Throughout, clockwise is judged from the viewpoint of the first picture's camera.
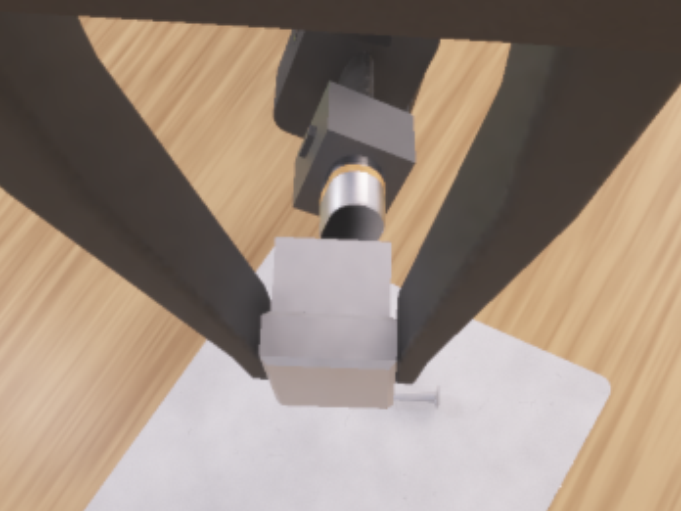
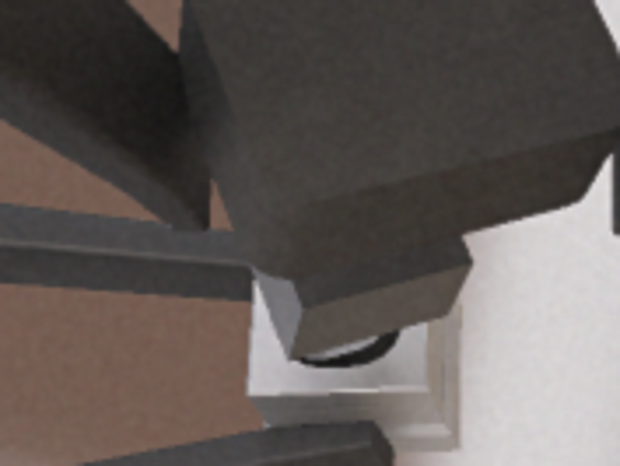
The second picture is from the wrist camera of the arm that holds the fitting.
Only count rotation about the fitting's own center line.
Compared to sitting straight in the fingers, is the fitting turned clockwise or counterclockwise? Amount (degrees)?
clockwise, 23°

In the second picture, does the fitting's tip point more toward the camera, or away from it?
away

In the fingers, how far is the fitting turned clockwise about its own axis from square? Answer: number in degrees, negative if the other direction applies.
23
